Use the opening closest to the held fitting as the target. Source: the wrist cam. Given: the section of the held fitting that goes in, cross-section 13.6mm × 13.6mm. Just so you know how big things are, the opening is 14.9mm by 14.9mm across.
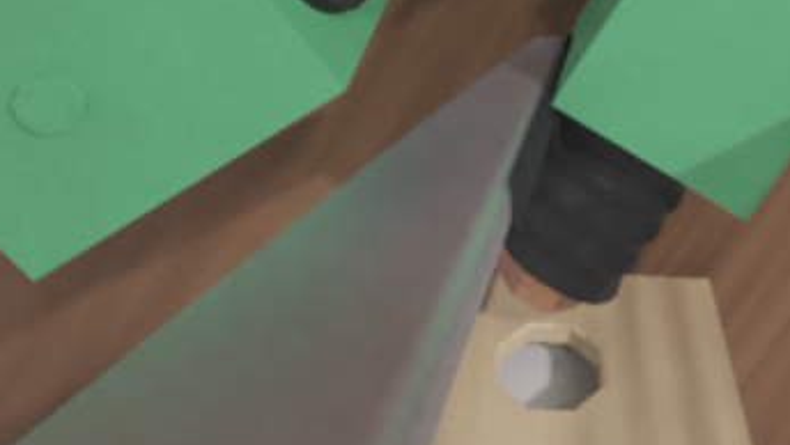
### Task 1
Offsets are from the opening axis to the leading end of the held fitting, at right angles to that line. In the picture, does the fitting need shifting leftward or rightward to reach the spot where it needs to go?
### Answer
It needs shifting rightward.

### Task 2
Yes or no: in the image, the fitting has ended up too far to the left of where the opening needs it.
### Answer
Yes

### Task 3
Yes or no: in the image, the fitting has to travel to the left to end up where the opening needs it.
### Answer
No

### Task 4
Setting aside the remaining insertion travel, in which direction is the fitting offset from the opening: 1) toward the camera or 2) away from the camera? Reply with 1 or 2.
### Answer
2

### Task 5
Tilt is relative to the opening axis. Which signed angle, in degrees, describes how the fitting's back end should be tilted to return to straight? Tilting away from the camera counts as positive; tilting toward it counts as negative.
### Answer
-3°

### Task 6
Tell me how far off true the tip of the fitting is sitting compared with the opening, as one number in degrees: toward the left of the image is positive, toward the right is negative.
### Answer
23°
